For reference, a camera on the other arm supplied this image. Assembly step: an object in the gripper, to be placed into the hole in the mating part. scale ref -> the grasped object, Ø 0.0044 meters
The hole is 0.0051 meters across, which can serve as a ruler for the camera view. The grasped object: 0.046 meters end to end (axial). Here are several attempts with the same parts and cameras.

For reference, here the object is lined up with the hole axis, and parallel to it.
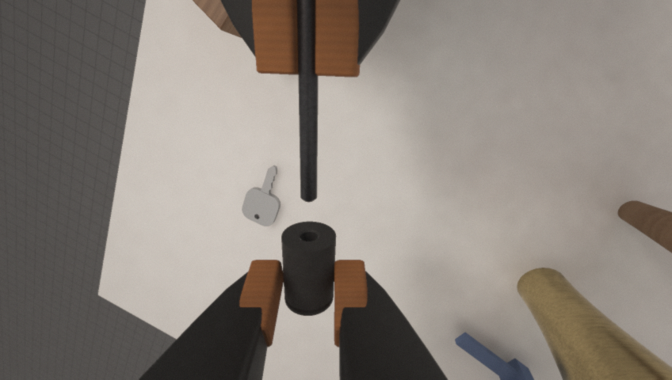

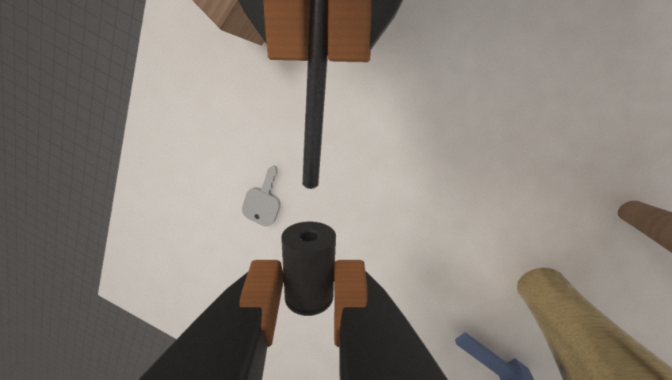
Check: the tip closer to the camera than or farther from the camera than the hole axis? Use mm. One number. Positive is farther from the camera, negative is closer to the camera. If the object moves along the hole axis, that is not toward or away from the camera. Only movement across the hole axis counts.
1.4
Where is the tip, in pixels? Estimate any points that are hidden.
(310, 186)
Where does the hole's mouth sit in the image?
(309, 235)

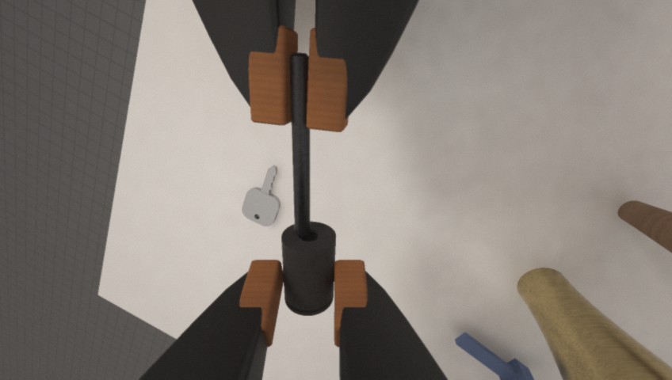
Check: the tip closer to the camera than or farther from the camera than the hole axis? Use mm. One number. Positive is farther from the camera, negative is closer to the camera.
0.7
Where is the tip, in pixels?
(302, 233)
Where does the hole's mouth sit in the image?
(309, 235)
